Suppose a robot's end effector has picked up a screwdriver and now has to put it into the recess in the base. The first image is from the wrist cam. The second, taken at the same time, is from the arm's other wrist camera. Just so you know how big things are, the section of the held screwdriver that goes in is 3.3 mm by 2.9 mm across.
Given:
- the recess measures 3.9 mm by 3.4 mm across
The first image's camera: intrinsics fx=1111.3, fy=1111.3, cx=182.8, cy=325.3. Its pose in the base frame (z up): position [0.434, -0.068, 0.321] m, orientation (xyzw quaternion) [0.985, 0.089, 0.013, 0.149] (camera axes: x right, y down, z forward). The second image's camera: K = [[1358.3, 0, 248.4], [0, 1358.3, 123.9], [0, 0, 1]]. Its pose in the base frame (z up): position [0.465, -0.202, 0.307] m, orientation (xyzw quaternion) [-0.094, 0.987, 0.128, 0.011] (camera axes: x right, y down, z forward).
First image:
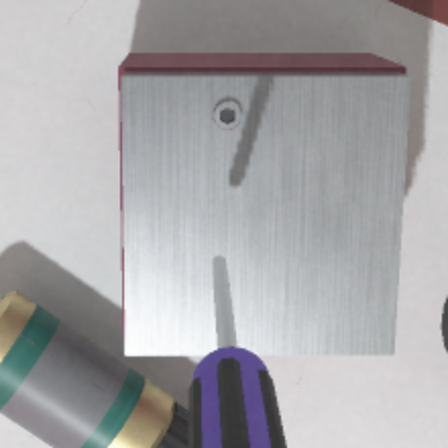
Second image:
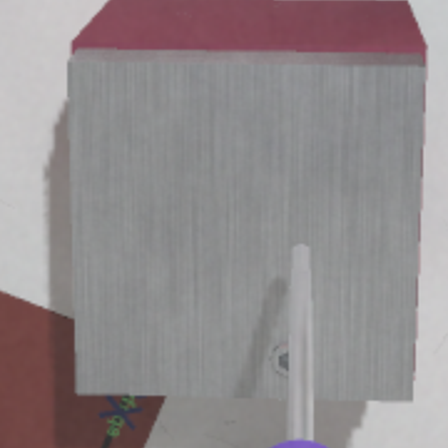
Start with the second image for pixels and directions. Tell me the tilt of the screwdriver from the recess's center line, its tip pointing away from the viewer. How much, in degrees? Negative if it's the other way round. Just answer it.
0
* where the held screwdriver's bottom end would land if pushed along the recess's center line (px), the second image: (302, 216)
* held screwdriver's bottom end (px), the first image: (219, 262)
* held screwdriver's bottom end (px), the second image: (301, 251)
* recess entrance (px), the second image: (288, 361)
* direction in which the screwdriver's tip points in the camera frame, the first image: [0.01, -0.29, 0.96]
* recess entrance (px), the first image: (227, 115)
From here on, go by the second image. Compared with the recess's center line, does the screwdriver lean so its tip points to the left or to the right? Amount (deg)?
0°
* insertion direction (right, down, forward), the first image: [0.00, -0.30, 0.96]
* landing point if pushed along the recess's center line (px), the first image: (216, 242)
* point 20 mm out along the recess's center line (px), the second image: (286, 409)
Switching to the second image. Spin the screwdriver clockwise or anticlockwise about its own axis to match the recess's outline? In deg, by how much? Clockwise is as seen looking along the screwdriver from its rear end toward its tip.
Hard to tell from this view: somewhere between 11° clockwise and 21° anticlockwise. I'd look again from closer, or from another side.
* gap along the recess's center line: 19 mm
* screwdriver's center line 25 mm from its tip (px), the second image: (300, 308)
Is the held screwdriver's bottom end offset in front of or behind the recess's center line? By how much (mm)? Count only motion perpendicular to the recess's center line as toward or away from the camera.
29 mm in front
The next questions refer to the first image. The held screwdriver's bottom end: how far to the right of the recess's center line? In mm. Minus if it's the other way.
-2
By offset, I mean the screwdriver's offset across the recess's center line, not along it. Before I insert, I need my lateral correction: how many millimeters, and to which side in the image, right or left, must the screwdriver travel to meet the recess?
2 mm, right
